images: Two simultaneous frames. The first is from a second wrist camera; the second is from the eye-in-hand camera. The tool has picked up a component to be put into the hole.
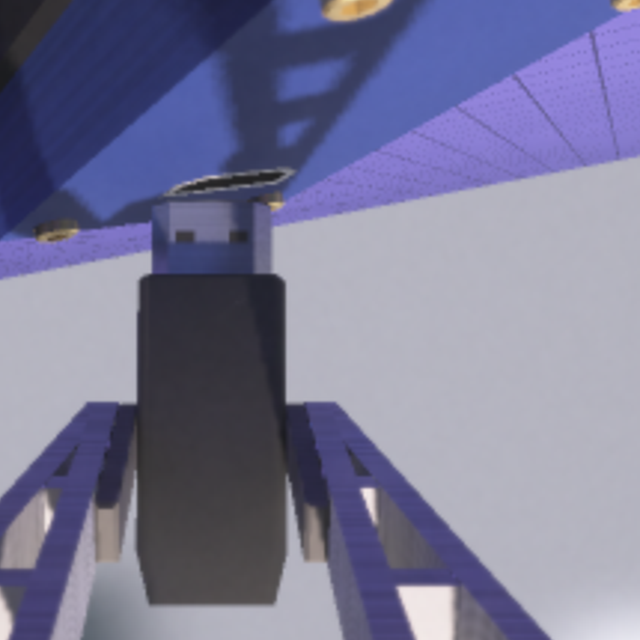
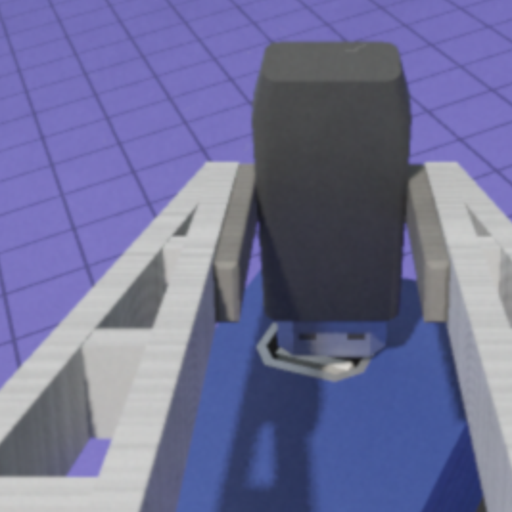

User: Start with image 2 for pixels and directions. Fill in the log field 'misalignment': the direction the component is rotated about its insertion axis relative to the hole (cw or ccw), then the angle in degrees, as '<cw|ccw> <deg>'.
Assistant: ccw 27
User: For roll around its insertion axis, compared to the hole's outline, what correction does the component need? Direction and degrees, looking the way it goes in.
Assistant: Clockwise 27°
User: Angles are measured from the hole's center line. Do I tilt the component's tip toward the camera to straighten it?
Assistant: Yes.
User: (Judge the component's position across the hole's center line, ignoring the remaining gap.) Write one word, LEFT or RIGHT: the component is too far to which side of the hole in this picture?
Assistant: RIGHT
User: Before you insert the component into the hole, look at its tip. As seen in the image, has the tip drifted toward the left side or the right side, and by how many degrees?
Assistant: The left side, 11 degrees
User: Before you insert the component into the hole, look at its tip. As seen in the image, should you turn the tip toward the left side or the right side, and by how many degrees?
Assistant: The right side, 11 degrees
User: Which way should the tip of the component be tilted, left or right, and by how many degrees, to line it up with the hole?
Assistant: Right, 11 degrees
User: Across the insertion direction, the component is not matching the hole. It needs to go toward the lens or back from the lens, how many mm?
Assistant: Back from the lens, 2.2 mm.
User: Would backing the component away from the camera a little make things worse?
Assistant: No
